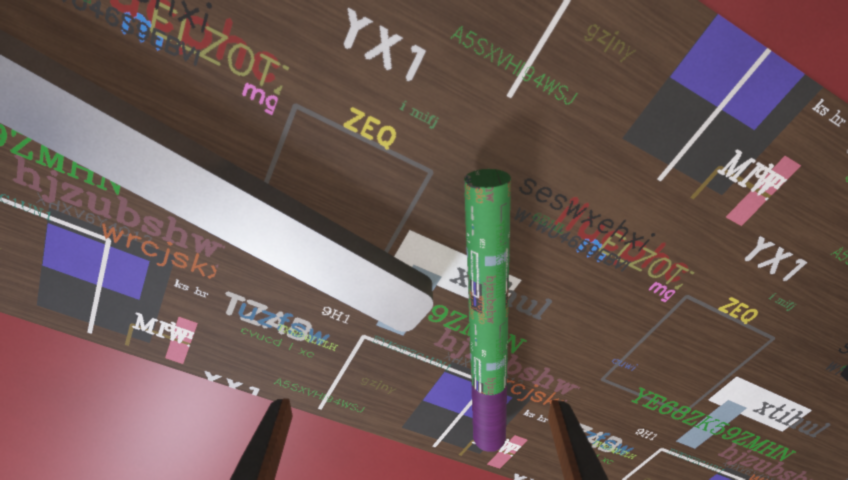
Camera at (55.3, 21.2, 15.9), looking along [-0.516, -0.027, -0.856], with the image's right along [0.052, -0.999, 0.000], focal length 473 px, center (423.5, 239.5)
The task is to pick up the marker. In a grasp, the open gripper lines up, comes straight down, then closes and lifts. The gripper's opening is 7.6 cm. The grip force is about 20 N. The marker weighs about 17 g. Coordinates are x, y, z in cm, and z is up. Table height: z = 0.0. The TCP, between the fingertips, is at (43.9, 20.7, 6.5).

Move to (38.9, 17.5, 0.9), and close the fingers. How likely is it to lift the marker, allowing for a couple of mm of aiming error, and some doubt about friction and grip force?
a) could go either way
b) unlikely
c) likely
a

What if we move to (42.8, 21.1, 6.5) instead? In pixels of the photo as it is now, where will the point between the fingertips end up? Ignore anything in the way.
(406, 429)
